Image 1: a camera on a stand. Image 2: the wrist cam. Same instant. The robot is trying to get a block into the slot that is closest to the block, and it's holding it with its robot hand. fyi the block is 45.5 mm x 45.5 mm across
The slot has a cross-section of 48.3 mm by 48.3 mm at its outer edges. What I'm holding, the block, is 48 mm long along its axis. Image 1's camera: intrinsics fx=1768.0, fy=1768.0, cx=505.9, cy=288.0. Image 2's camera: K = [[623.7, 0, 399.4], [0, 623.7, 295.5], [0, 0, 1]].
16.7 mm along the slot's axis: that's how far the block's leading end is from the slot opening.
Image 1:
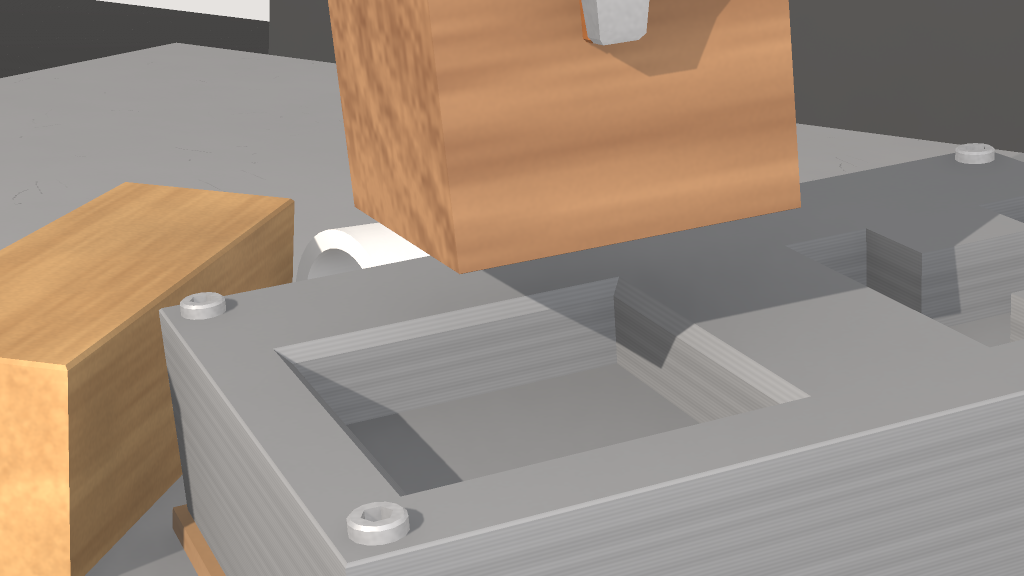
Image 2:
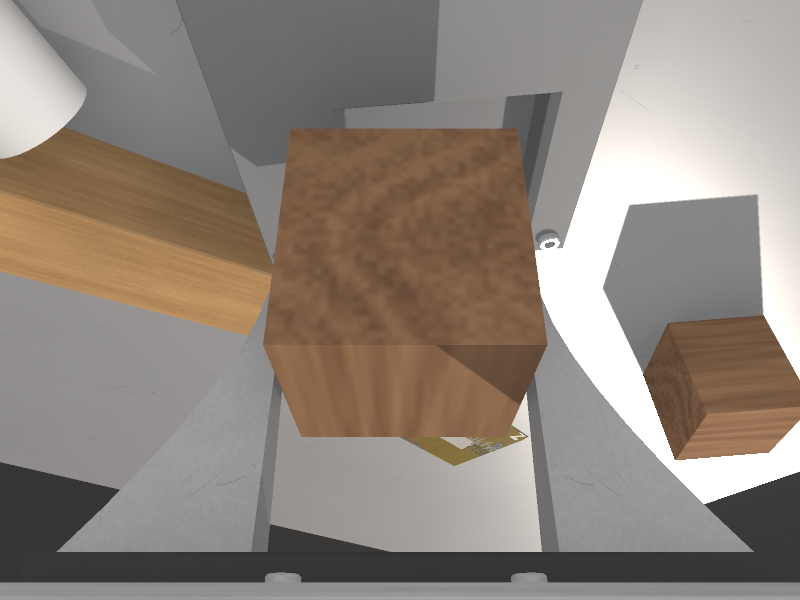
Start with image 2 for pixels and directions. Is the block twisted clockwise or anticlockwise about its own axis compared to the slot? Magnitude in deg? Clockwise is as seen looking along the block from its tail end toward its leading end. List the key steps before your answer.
Across its leading end, its midline runs from [305, 201] to [502, 201]
Matched to the slot, that would run from [305, 203] to [502, 199]
So it's rolled about 2° clockwise
Answer: clockwise, 2°
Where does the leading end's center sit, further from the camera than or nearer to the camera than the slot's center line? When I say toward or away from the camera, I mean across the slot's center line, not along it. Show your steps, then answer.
Image 2: leading end at [403, 201], slot at [444, 178]
Image 1: leading end at [564, 207], slot at [525, 371]
Let g be the gap along the axis, d the offset away from image 2's camera, and s the offset to the right in image 2
s ≈ -10.6 mm
In image 2 it looks 3.6 mm out along the axis: 0.75 g + 0.66 d + 0.03 s = 3.6
In image 1 it looks 21.3 mm out along the axis: 0.93 g - 0.17 d - 0.34 s = 21.3
Solving: g = 16.7 mm, d = -13.0 mm
Answer: nearer
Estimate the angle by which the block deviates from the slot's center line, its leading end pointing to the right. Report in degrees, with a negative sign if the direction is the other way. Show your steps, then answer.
Leading end at [403, 201]
30 mm back along its center line: [404, 315]
If it were straight, that would be at [414, 314]
The difference has a component of 10.9 px to the left
At about 4.85 px/mm, that's 10.9 / 4.85 = 2.2 mm
Its tail end leans asin(2.2 / 30) = 4° that way, so its leading end points to the right
Answer: 4
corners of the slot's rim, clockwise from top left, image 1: [291, 350], [612, 282], [788, 394], [411, 485]
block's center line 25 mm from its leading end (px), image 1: [546, 19]
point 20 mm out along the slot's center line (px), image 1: [514, 221]
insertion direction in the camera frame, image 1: [0.07, 0.94, 0.33]
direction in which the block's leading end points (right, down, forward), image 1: [0.10, 0.96, 0.27]
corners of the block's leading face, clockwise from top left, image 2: [290, 128], [517, 128], [489, 258], [316, 258]
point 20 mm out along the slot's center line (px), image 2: [453, 240]
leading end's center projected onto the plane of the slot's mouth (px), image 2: [398, 149]
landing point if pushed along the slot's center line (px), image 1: [572, 325]
